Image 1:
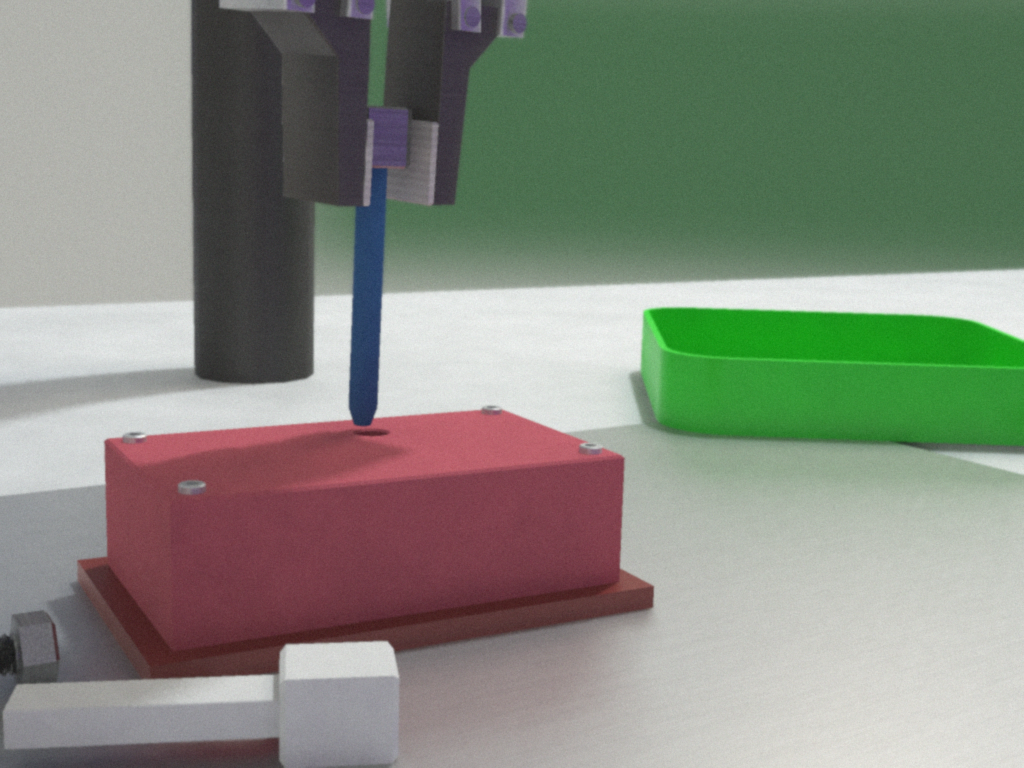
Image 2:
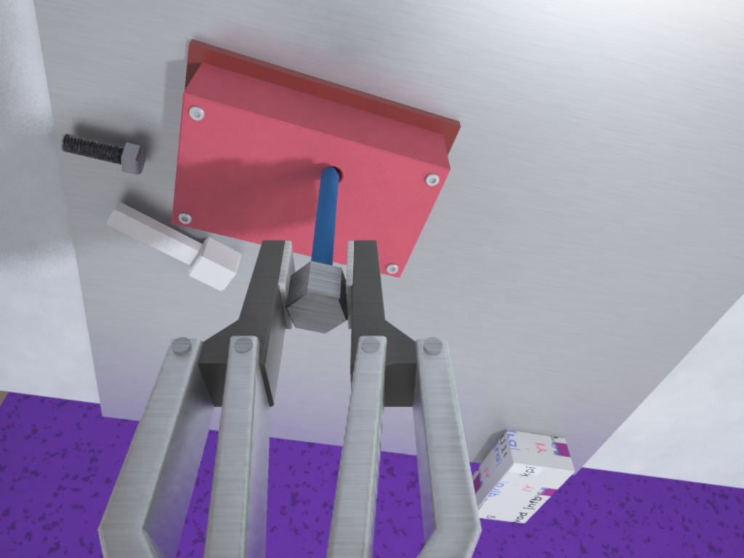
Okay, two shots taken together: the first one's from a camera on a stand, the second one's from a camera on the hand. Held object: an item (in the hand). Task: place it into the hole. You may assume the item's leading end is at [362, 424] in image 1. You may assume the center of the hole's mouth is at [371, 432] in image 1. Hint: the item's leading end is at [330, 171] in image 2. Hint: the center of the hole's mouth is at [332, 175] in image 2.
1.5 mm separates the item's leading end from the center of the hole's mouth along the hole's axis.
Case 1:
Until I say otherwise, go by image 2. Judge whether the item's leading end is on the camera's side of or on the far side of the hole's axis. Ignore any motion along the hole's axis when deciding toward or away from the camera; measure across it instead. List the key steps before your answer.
Image 2: tip at [330, 171], hole at [332, 175]
Image 1: tip at [362, 424], hole at [371, 432]
Let g be the gap along the axis, d the offset away from image 2's camera, and s the offset to the right in image 2
s ≈ -0.9 mm
In image 2 it looks -1.6 mm out along the axis: 0.52 g + 0.86 d = -1.6
In image 1 it looks 1.9 mm out along the axis: 0.98 g - 0.18 d + 0.11 s = 1.9
Solving: g = 1.5 mm, d = -2.8 mm
=> camera's side
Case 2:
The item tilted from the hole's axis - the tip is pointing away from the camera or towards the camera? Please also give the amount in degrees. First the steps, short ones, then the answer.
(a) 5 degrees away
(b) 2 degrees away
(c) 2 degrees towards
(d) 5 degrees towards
If it were straight, the item would be seen about 31° from end-on
It's seen about 33° from end-on
Its rear end leans 33 - 31 = 2° away from the camera, so its tip points towards the camera
=> c
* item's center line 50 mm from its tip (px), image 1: [370, 209]
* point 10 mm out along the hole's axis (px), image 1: [372, 390]
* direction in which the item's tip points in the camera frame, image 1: [-0.06, 0.98, 0.20]
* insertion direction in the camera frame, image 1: [-0.03, 0.98, 0.17]
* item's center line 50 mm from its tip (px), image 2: [322, 259]
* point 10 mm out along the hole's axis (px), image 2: [330, 189]
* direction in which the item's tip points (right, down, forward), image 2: [0.00, -0.70, 0.72]
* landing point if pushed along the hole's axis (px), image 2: [330, 169]
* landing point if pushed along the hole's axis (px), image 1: [362, 430]
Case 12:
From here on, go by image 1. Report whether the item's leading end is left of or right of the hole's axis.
left
